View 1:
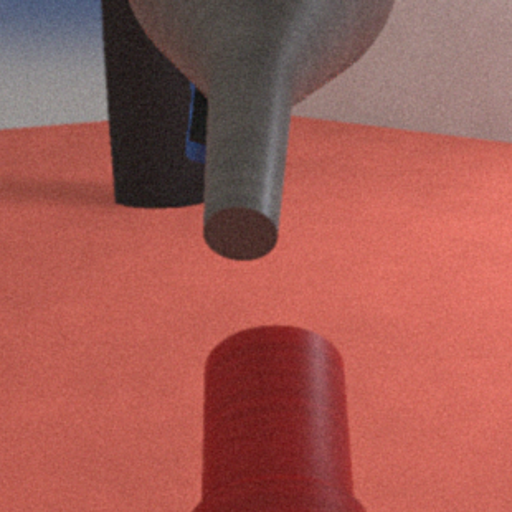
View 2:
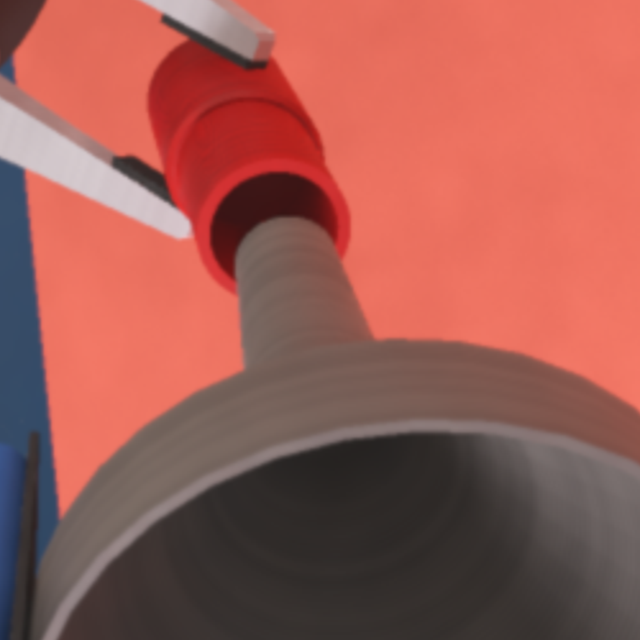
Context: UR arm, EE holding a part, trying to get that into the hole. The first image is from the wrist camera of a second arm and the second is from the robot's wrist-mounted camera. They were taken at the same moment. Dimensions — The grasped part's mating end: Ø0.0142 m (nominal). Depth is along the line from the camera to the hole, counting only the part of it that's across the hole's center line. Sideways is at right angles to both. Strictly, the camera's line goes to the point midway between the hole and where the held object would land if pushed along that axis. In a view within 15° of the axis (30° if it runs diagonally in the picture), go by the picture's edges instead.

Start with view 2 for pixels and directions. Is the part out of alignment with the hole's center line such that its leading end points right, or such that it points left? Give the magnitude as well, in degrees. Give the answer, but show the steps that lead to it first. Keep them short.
Leading end at [286, 263]
50 mm back along its center line: [352, 535]
If it were straight, that would be at [393, 512]
The difference has a component of 47.0 px left
At about 12.45 px/mm, that's 47.0 / 12.45 = 3.8 mm
Its back end leans asin(3.8 / 50) = 4° that way, so its leading end points right
Final answer: 4° right
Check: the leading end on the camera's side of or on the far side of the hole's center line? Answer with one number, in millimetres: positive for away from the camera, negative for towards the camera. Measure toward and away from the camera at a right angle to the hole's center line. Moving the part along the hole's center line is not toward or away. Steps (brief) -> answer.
View 2: leading end at [286, 263], hole at [274, 232]
View 1: leading end at [240, 234], hole at [274, 371]
Let g be the gap along the axis, d the offset away from view 2's camera, and s the offset to the right in view 2
s ≈ -0.1 mm
In view 2 it looks 3.7 mm out along the axis: 0.41 g + 0.91 d = 3.7
In view 1 it looks 20.6 mm out along the axis: 0.78 g - 0.42 d - 0.46 s = 20.6
Solving: g = 23.0 mm, d = -6.3 mm
Final answer: -6.3
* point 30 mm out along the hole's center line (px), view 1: [270, 222]
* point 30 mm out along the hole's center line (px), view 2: [319, 337]
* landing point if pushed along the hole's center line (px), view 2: [255, 190]
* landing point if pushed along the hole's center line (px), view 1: [240, 353]
